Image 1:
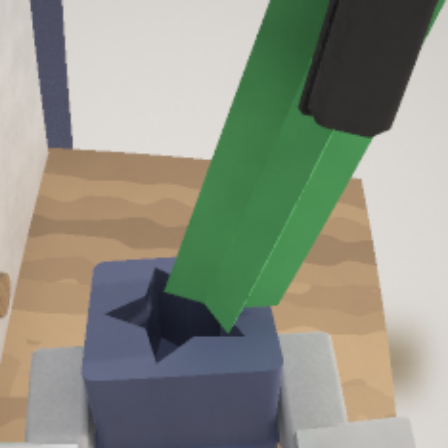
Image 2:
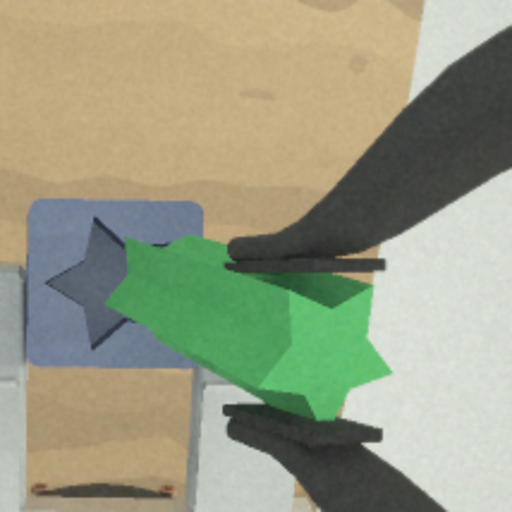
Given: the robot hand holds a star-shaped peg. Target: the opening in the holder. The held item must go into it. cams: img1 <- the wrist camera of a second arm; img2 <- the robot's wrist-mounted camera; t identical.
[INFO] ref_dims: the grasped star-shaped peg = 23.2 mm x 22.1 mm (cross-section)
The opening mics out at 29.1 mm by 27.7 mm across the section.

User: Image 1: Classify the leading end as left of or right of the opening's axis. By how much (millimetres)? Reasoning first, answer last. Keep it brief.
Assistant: Leading end at x=220, y=284, opening at x=178, y=309
Gap along the axis ≈ 5.6 mm
Pushed straight in, it lands at x=220, y=305
Its miss has a component of 41.7 px right
Scale that way ≈ 4.93 px/mm
Offset = 41.7 / 4.93 = 8.5 mm
=> Right, 8.5 mm
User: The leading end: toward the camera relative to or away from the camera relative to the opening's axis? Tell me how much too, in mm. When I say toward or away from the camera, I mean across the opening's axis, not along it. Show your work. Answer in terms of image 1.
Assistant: Leading end at x=220, y=284, opening at x=178, y=309
Gap along the axis ≈ 5.6 mm
Pushed straight in, it lands at x=220, y=305
Its miss has a component of 2.6 px away from the camera
Scale that way ≈ 3.29 px/mm
Offset = 2.6 / 3.29 = 0.8 mm
=> Away, 0.8 mm
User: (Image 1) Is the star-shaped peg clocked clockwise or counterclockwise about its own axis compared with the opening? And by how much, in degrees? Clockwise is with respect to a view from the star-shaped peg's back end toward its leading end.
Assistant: Counterclockwise, 21°
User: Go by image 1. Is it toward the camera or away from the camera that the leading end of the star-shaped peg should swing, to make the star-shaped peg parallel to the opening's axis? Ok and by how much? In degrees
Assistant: Toward, 8°
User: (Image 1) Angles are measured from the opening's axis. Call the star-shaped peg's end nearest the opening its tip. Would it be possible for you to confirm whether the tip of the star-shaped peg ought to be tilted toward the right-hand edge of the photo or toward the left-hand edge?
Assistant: It ought to be tilted toward the right-hand edge.
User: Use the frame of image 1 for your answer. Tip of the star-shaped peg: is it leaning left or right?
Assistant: Left.
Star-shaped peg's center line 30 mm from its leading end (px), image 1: x=276, y=162
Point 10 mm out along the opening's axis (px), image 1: x=176, y=270
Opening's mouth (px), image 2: x=115, y=283
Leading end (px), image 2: x=157, y=282
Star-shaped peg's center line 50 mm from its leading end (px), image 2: x=268, y=329
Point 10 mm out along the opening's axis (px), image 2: x=117, y=283
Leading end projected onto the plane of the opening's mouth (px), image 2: x=155, y=282
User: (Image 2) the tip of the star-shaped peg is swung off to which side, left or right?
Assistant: left
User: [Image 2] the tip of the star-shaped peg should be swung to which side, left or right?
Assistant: right
